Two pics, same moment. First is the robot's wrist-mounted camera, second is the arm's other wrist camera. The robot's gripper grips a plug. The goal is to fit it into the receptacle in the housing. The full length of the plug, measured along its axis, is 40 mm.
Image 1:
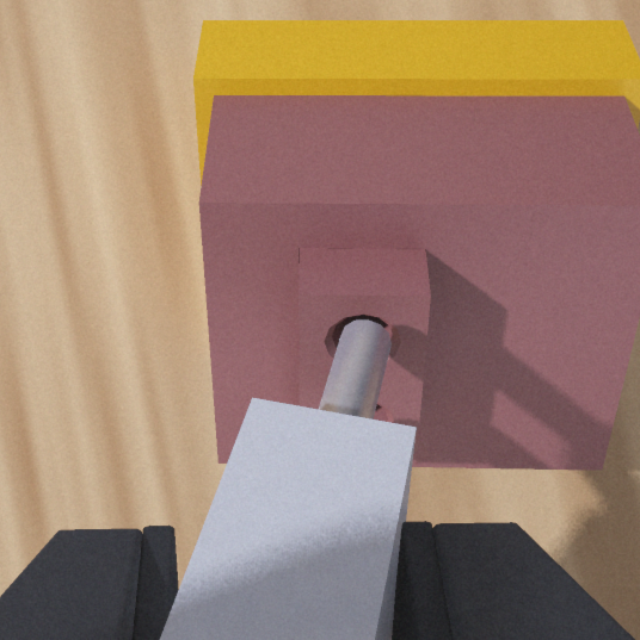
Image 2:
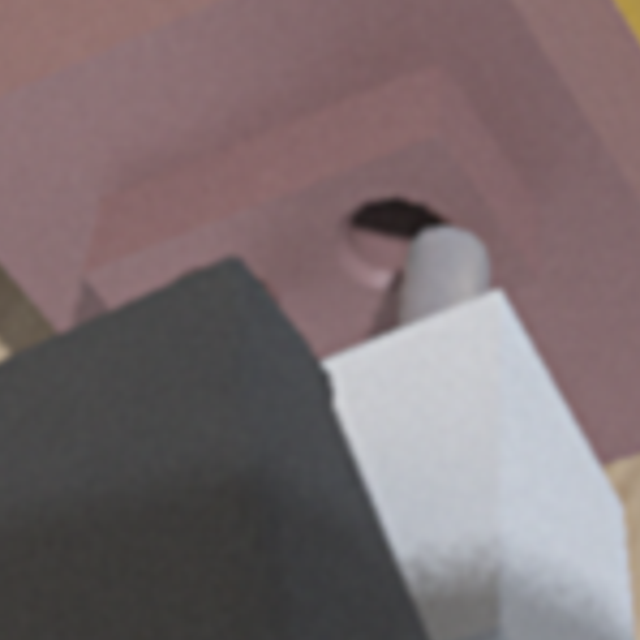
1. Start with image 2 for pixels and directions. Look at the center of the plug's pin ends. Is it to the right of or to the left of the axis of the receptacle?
right
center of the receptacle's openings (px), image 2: [307, 277]
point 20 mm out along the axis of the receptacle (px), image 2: [276, 555]
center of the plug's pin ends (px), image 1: [362, 388]
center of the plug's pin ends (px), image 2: [353, 303]
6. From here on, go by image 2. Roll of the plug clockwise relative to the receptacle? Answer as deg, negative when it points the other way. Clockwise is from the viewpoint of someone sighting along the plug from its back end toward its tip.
1
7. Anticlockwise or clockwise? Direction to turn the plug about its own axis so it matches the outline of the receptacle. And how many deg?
1° anticlockwise
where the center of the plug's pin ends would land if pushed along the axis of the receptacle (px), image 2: [356, 259]
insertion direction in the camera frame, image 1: [0.04, -0.61, 0.79]
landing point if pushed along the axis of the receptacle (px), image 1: [361, 360]
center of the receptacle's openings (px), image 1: [360, 384]
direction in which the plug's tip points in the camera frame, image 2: [0.13, -0.31, 0.94]
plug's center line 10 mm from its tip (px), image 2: [340, 404]
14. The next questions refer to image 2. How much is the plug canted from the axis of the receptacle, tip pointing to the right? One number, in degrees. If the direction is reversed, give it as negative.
2
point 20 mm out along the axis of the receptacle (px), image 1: [367, 556]
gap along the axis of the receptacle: 3.7 mm
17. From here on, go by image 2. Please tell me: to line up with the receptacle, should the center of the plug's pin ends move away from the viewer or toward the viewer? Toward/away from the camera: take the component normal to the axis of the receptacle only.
away
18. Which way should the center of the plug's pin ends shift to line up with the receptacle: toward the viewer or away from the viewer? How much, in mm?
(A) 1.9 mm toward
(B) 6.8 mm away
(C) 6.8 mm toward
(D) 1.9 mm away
D
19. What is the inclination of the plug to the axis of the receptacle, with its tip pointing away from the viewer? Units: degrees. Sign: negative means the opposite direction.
13
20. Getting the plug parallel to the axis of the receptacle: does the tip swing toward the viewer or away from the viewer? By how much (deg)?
13° toward
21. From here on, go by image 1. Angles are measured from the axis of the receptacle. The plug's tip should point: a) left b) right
a
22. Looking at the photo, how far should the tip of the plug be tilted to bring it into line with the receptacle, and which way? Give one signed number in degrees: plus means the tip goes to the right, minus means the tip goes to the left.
-11°
